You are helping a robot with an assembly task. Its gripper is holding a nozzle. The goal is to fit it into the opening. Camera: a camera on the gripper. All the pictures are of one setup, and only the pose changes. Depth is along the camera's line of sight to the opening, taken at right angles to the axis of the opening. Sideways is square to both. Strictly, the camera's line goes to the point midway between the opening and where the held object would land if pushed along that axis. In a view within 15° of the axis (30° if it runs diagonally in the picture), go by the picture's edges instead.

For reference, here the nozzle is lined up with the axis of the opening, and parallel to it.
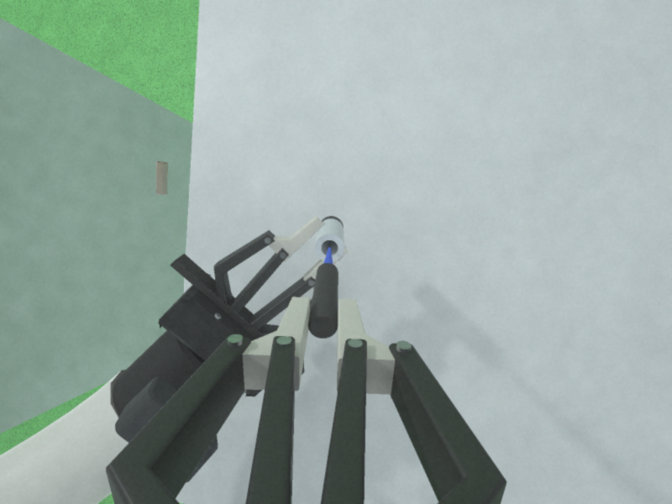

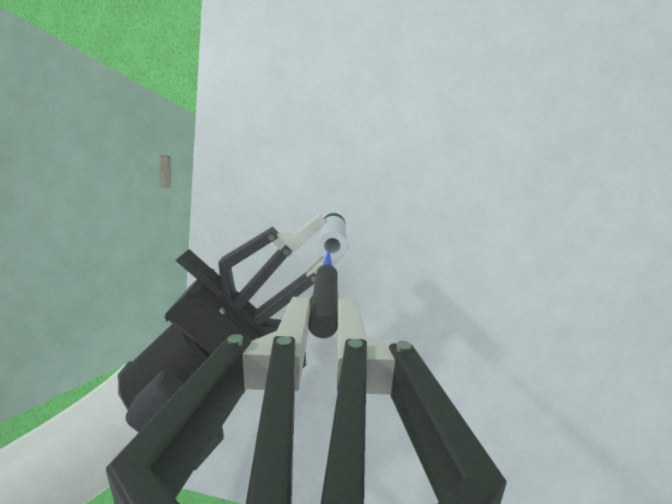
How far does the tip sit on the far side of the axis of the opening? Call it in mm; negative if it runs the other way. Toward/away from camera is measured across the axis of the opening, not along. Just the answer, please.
2

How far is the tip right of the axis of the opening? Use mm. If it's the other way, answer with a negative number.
-2

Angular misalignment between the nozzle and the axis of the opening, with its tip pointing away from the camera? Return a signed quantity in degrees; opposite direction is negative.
3

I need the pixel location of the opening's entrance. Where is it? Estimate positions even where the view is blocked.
x=332, y=245

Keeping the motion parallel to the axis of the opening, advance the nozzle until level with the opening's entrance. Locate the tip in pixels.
x=328, y=248

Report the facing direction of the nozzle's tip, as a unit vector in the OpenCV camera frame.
[-0.01, -0.32, 0.95]

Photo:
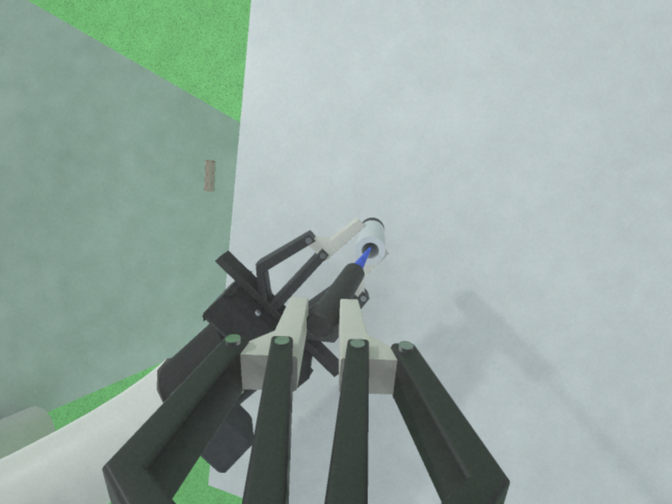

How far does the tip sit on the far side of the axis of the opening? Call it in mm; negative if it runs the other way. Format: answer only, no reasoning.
-2

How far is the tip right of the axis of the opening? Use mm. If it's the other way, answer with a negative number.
0

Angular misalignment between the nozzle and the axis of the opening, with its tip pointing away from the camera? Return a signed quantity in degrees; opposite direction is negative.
-1

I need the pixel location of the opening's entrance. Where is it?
x=370, y=250

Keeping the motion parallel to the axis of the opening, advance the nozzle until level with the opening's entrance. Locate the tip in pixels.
x=370, y=248

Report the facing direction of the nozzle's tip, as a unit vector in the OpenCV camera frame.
[0.29, -0.34, 0.89]

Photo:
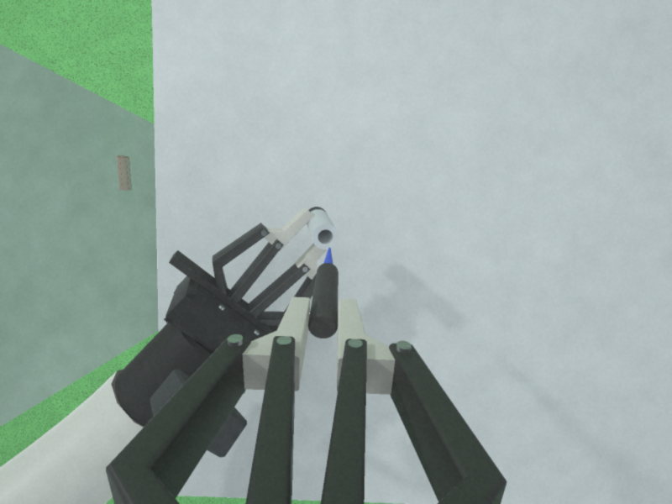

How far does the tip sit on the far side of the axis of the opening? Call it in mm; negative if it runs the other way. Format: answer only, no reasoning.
-2

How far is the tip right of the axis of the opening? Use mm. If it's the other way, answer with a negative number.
-1

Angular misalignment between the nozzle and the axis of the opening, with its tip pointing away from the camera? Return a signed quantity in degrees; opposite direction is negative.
7

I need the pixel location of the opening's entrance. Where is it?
x=325, y=236

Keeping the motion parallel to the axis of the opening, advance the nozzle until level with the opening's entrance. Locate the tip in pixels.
x=323, y=235

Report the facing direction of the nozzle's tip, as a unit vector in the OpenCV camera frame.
[0.00, -0.34, 0.94]

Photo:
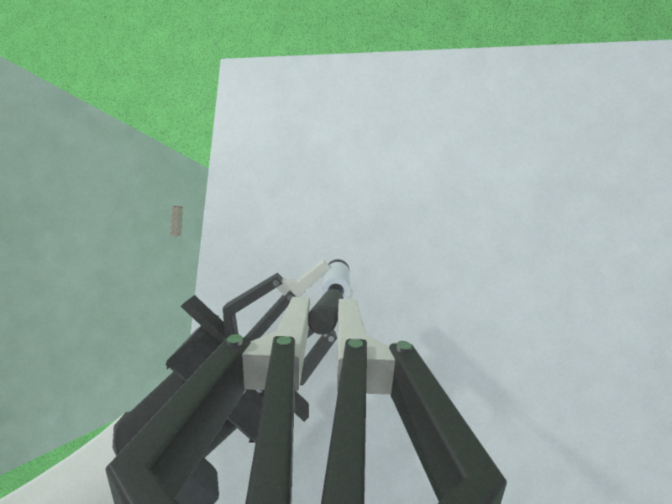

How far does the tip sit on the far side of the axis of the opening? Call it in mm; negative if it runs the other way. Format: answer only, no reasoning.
-1

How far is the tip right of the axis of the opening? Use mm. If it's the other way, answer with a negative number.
1

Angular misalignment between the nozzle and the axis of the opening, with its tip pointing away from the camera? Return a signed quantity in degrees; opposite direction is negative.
12

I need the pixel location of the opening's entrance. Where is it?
x=335, y=291

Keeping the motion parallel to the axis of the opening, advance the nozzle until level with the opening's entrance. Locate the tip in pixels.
x=338, y=290

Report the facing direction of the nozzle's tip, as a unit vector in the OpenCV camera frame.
[0.06, -0.02, 1.00]

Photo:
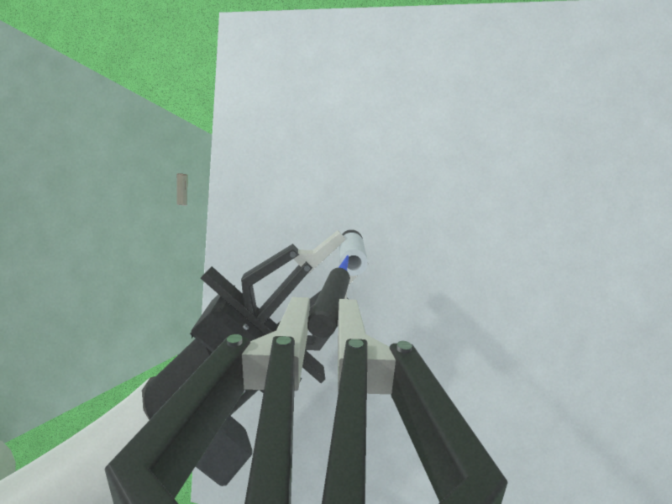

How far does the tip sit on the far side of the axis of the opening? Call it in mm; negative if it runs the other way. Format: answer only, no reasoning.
-9

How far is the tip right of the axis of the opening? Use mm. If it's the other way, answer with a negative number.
-4

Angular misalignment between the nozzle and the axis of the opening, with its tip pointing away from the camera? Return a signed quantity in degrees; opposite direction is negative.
4

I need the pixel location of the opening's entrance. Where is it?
x=353, y=262

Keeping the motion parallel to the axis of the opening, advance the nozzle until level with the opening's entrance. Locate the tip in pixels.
x=347, y=251

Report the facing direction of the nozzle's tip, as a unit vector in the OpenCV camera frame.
[0.13, -0.29, 0.95]

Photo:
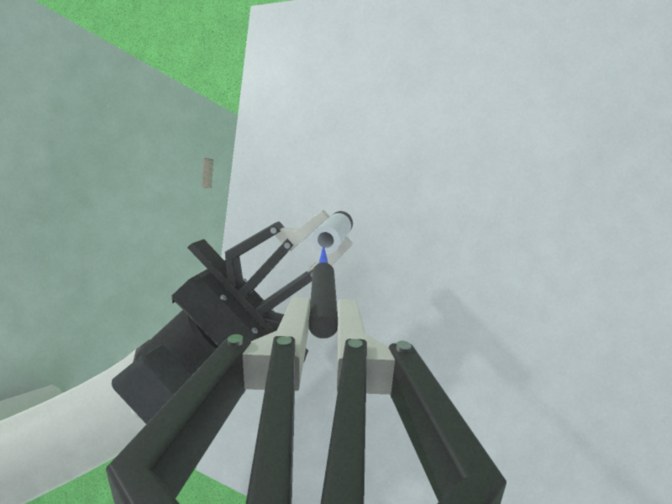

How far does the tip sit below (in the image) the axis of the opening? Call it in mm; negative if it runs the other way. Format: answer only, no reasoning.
4

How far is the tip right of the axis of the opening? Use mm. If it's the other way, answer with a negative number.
0

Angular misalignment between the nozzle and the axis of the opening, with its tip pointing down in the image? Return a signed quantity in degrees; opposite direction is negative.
-1

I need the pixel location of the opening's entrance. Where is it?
x=325, y=240

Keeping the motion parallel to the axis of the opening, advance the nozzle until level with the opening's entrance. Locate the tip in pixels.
x=325, y=245

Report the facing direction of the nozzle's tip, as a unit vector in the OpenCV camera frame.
[-0.04, -0.35, 0.94]

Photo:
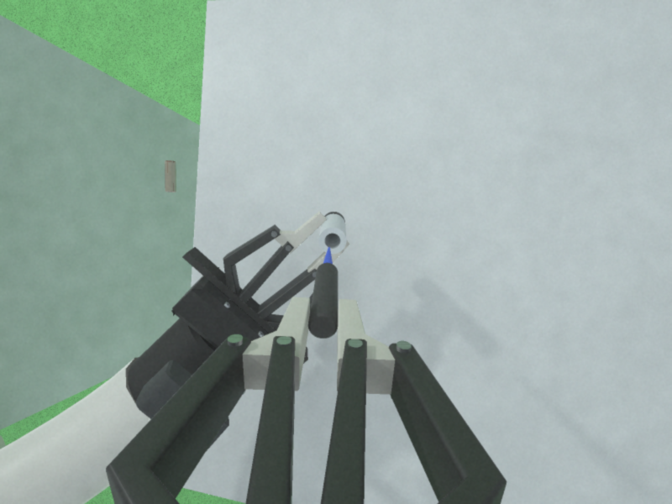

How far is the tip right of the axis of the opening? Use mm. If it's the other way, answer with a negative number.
-2

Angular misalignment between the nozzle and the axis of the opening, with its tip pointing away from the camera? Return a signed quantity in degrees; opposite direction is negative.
0

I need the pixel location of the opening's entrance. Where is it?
x=332, y=240

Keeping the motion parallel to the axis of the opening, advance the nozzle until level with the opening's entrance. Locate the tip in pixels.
x=329, y=240

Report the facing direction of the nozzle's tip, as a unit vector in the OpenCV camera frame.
[0.00, -0.34, 0.94]
